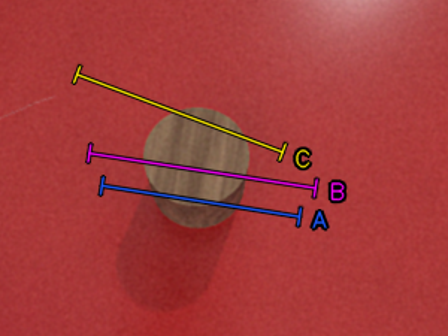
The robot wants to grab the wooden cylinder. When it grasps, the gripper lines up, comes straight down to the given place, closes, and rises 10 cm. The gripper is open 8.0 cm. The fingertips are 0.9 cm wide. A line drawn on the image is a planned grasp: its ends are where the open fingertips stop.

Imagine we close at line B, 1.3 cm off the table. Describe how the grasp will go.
It's held firmly, and lifts cleanly.
